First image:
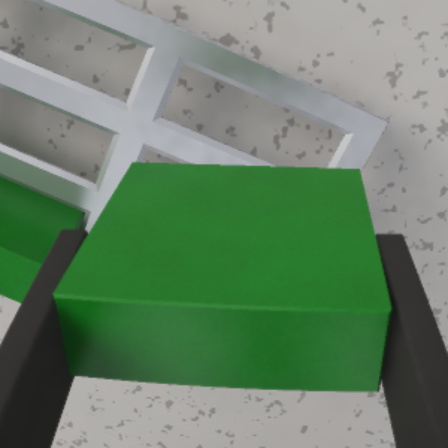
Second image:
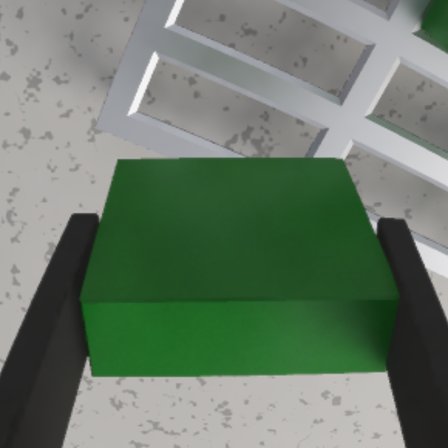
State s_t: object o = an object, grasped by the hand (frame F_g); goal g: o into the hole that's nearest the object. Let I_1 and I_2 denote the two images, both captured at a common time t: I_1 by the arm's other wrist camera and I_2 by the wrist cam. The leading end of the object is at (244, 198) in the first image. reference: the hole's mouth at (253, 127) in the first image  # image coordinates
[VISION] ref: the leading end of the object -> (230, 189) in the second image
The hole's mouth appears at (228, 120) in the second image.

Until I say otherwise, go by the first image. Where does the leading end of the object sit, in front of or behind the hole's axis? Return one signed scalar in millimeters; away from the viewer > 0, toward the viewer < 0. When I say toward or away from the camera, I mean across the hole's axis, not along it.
0.0
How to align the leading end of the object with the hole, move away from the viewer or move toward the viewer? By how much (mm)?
0.0 mm
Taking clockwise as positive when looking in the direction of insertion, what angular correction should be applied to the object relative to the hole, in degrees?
24°
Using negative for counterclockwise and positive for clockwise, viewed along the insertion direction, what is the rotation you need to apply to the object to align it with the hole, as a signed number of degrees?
+24°
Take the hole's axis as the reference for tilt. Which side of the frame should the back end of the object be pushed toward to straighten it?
Right
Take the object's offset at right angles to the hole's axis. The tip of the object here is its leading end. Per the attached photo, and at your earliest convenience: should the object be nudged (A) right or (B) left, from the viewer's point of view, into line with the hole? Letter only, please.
A
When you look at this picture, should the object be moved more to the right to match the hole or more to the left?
right
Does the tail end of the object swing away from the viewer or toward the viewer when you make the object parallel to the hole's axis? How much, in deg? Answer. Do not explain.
1° away
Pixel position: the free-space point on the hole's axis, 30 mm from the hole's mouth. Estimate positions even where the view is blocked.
(251, 164)
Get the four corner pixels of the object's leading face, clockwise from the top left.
(134, 163), (357, 169), (352, 232), (139, 224)
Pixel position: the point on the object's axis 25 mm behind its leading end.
(236, 248)
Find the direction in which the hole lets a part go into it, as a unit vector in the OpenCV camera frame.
[-0.01, -0.41, 0.91]
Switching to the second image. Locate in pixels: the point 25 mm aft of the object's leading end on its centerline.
(234, 240)
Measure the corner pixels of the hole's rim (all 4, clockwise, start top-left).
(158, 59), (321, 130), (294, 179), (135, 112)
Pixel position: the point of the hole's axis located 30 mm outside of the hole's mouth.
(226, 156)
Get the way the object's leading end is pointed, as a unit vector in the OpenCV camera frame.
[-0.03, -0.58, 0.81]
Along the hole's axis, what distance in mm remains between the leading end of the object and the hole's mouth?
51.4 mm
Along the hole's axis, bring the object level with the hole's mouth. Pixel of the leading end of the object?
(233, 120)
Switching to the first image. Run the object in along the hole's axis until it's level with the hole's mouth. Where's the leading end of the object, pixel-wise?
(248, 126)
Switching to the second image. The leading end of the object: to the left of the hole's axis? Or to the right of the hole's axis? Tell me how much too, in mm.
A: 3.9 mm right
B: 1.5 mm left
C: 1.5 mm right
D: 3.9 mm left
C
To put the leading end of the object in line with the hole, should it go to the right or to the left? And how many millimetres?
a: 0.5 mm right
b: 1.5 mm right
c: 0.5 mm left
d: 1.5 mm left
d
